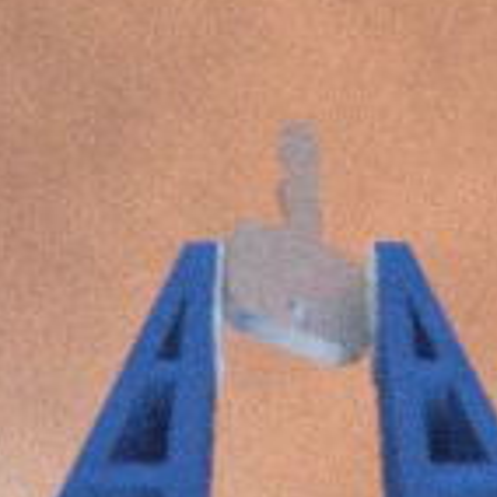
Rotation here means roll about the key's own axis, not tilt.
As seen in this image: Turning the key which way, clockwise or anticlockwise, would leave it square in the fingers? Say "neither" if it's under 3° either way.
anticlockwise
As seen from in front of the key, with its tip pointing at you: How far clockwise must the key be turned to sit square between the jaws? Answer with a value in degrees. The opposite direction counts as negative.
24
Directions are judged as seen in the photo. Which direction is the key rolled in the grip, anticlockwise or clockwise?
clockwise
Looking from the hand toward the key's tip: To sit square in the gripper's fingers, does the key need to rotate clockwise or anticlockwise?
anticlockwise
